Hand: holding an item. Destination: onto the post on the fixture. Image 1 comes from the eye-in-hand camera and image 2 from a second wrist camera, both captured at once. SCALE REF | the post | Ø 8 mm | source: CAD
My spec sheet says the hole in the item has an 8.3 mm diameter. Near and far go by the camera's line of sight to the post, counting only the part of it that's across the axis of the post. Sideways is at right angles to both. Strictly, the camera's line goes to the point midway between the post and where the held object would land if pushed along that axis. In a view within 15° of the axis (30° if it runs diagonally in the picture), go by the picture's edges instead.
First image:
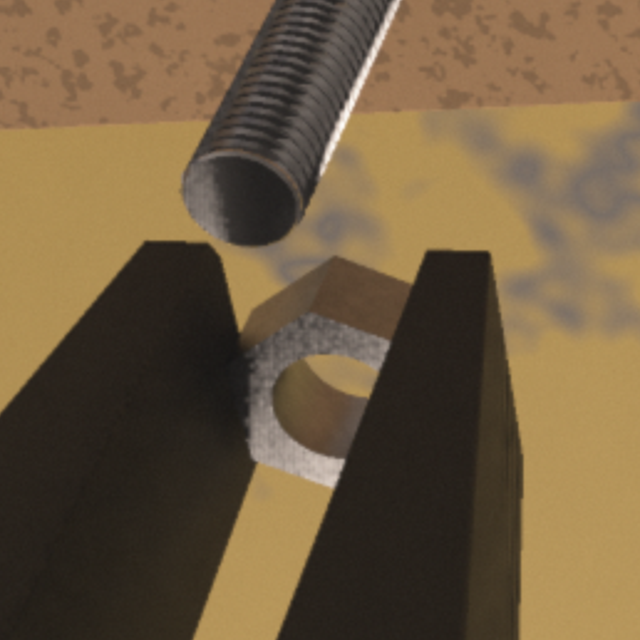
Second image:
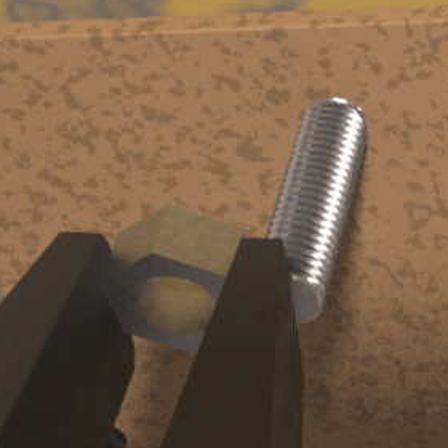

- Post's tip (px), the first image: (240, 201)
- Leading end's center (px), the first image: (363, 346)
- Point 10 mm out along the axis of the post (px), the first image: (194, 296)
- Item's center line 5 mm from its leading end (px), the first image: (344, 391)
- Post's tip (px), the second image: (284, 301)
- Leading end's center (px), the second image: (192, 254)
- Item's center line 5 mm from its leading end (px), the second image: (180, 291)
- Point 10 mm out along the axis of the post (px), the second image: (264, 370)
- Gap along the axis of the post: 3.2 mm
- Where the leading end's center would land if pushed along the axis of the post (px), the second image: (200, 233)
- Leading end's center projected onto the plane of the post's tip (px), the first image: (374, 316)

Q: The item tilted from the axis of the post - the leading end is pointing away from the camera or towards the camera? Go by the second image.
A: Towards

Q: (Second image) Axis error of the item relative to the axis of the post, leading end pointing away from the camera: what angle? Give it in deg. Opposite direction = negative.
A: -4

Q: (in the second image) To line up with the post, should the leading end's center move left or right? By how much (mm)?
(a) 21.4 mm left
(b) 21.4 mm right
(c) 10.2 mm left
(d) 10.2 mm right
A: d

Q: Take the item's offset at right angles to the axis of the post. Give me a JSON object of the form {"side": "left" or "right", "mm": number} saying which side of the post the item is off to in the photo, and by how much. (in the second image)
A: {"side": "left", "mm": 10.2}

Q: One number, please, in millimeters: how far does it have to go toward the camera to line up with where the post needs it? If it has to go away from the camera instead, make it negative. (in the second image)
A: -5.9 mm

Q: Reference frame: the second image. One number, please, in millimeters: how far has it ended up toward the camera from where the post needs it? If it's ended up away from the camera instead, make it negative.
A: +5.9 mm

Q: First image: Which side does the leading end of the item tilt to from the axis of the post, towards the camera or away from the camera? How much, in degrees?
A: Away, 4°

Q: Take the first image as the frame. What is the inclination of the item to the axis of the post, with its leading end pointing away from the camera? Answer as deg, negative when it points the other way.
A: +4

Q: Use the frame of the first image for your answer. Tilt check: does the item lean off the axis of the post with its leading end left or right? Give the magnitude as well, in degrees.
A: Right, 1°

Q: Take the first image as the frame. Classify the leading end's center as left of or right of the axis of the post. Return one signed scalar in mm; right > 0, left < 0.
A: +10.7

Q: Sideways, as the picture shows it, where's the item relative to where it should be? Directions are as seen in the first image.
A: Too far right
